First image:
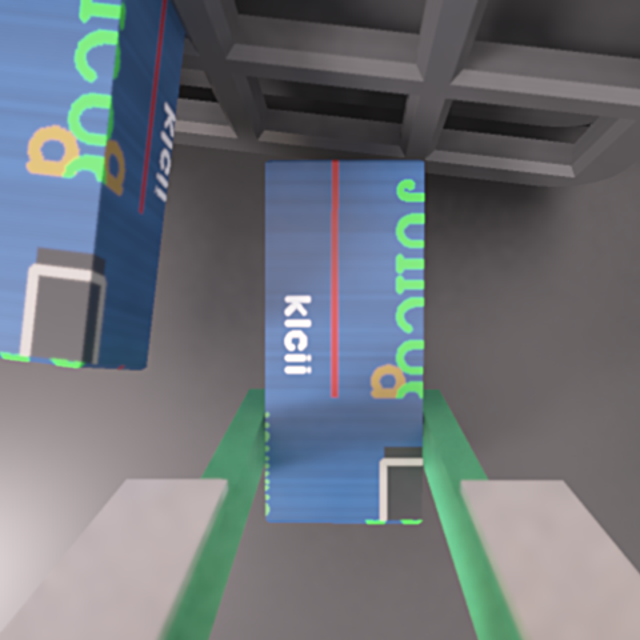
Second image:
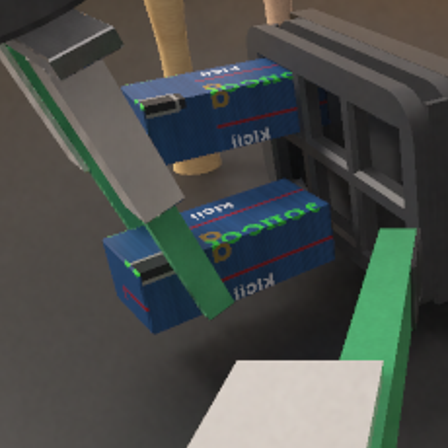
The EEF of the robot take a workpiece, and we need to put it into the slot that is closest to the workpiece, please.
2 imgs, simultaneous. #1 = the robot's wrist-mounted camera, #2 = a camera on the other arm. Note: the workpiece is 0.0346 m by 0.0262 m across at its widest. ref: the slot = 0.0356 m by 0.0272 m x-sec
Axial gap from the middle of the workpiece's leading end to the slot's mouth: 12.6 mm
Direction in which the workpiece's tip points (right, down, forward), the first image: [0.00, -1.00, -0.02]
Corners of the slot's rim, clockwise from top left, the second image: (310, 158), (347, 185), (353, 242), (317, 213)
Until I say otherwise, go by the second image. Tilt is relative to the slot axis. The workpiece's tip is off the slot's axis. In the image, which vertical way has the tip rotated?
Up
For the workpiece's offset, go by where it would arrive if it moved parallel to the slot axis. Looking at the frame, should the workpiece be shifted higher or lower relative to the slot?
Higher
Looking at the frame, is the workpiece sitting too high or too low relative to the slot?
Too low
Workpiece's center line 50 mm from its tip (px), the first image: (344, 387)
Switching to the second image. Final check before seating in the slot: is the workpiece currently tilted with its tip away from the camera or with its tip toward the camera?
It is tilted with its tip 6.4° away from the camera.
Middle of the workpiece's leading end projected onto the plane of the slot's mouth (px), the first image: (351, 128)
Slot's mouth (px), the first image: (328, 120)
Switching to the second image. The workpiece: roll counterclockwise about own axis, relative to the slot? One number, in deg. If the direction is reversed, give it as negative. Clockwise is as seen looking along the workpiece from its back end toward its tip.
-0.8
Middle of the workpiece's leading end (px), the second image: (310, 217)
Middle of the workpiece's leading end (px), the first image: (344, 181)
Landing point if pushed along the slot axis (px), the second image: (337, 209)
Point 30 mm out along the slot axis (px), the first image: (313, 247)
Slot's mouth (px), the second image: (331, 199)
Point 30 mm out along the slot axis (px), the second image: (267, 219)
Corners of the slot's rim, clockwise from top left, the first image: (242, 80), (409, 99), (398, 153), (263, 138)
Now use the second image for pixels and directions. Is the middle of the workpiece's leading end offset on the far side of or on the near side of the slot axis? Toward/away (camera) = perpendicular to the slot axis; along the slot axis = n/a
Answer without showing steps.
Near side
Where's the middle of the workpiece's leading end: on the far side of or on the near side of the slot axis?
Near side
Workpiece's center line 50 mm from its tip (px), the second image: (202, 258)
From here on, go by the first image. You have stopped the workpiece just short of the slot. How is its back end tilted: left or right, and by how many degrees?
Right, 7.0°
